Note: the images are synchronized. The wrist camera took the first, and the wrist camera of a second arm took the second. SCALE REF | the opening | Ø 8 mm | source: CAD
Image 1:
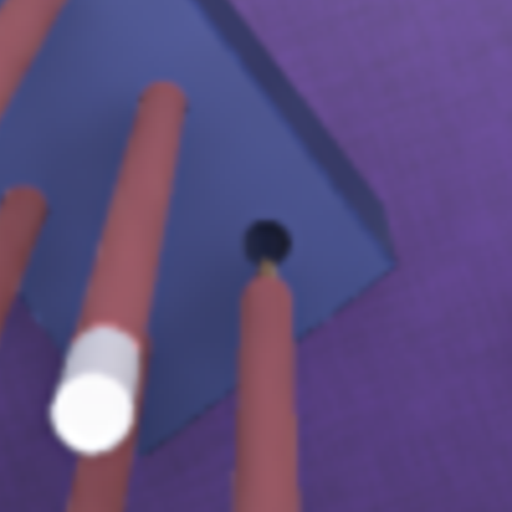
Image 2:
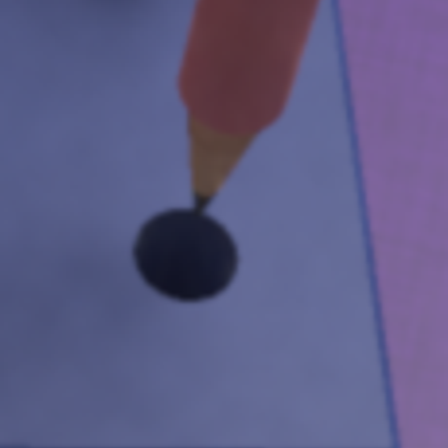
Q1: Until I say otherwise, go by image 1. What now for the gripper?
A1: It's lined up and straight, so push it straight in.

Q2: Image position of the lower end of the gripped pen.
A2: [266, 258]

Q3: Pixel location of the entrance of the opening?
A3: [266, 243]

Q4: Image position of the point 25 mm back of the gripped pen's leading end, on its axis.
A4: [266, 325]

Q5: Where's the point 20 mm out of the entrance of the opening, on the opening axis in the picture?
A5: [266, 293]

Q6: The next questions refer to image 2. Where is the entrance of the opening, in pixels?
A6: [185, 254]

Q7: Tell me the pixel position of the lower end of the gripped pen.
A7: [198, 211]

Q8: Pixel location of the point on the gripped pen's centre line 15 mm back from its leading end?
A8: [229, 100]

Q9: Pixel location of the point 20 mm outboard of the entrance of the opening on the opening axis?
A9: [225, 112]

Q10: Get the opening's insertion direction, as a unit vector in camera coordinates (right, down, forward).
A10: [-0.03, 0.57, 0.82]

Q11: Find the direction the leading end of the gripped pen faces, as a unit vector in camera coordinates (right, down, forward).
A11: [-0.03, 0.57, 0.82]

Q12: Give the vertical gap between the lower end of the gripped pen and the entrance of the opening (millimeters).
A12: 6.5

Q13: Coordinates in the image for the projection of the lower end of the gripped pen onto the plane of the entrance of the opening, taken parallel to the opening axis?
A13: [186, 254]

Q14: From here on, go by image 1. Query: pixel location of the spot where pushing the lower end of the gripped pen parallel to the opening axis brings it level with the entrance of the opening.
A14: [266, 243]
